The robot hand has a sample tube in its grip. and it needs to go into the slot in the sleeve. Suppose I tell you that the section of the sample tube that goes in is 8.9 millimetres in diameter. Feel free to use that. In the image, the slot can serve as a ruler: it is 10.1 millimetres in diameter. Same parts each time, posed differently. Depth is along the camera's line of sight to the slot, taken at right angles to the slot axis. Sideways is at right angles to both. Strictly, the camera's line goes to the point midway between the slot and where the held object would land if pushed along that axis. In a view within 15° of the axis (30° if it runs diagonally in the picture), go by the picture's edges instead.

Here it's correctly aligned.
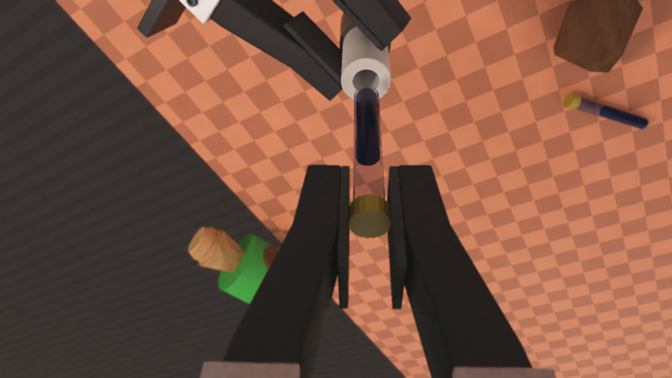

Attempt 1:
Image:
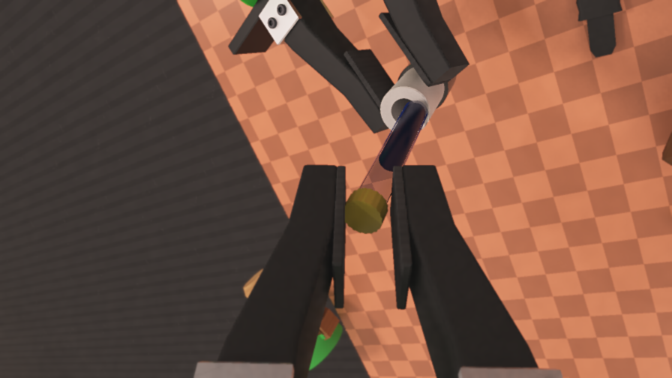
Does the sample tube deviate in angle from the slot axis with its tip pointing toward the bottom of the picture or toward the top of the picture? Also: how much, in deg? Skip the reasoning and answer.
7 degrees up

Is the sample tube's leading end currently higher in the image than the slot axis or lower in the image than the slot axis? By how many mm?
1 mm higher

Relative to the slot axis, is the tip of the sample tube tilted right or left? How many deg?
1 degree left

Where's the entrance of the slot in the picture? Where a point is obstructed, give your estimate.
x=404, y=111

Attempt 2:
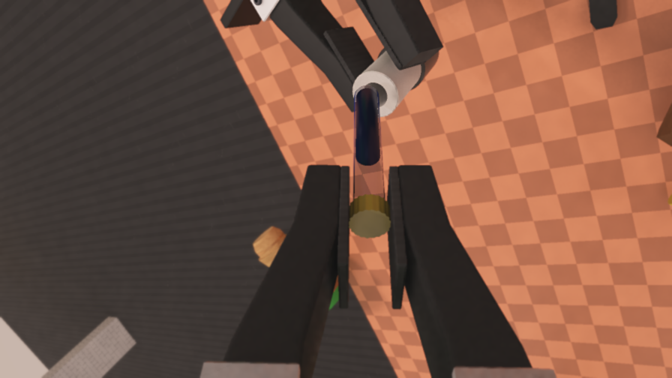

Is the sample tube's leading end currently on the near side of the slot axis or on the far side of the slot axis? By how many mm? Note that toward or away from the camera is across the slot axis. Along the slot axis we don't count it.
3 mm to the near side

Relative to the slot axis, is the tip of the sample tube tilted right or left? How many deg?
23 degrees left

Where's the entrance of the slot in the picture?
x=374, y=95

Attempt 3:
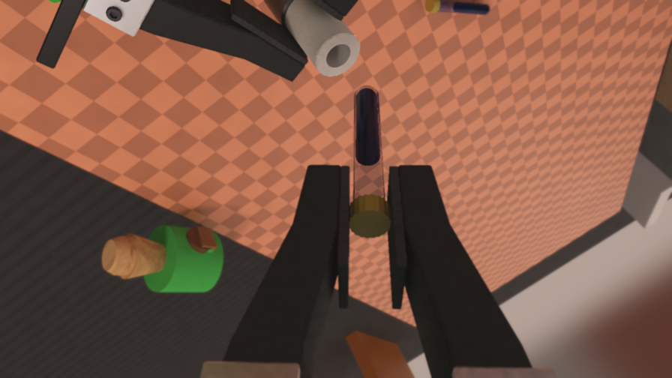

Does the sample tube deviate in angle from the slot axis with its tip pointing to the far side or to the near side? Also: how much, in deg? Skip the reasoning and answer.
25 degrees to the far side

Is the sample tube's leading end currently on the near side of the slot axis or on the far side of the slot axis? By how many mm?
4 mm to the far side

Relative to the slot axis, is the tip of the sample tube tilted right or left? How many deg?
18 degrees right

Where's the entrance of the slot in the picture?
x=338, y=56

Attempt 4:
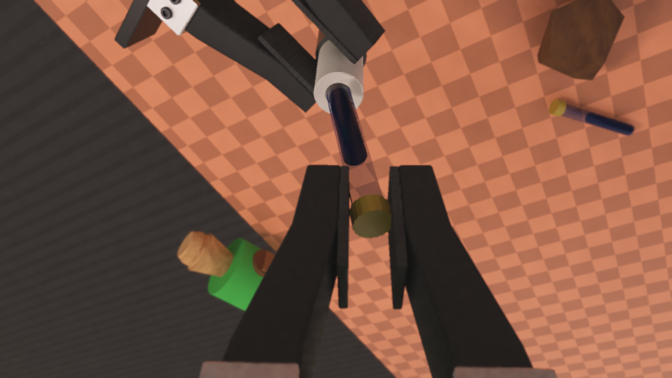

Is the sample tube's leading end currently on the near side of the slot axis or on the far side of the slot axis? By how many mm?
4 mm to the near side

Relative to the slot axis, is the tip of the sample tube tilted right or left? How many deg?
10 degrees left

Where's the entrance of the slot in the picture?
x=338, y=94

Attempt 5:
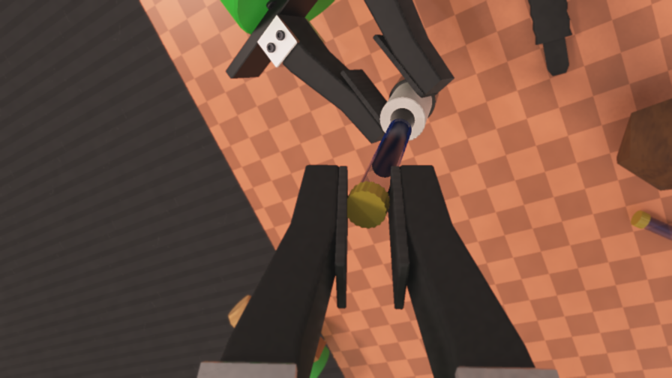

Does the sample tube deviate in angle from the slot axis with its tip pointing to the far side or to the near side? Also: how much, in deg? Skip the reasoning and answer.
1 degree to the near side

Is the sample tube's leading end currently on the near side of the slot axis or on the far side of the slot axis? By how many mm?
2 mm to the near side

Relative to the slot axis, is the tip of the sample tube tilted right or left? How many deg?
1 degree left

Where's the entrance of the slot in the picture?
x=402, y=120

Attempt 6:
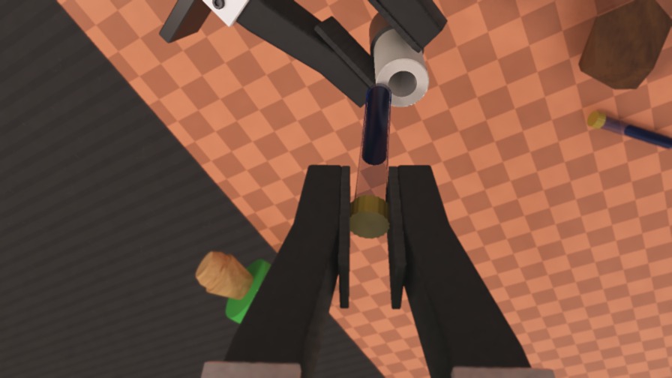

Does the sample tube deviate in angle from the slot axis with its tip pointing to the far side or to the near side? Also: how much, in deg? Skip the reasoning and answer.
5 degrees to the near side

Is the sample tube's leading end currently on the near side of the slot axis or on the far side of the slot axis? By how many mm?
2 mm to the far side

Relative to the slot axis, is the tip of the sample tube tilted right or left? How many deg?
5 degrees right

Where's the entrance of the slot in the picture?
x=402, y=84

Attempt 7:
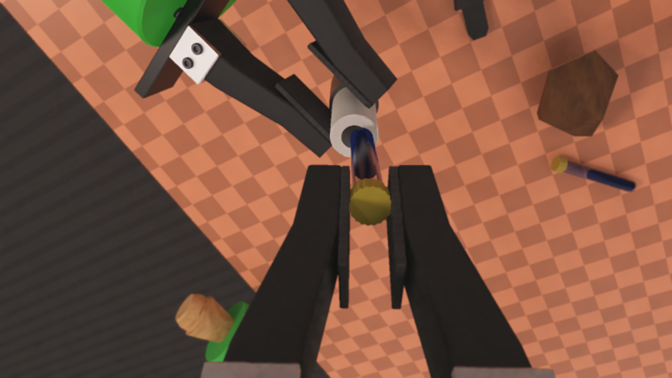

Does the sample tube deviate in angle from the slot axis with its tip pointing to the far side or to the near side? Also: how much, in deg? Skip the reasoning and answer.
12 degrees to the far side

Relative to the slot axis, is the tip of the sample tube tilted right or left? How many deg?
1 degree left

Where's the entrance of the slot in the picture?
x=354, y=137
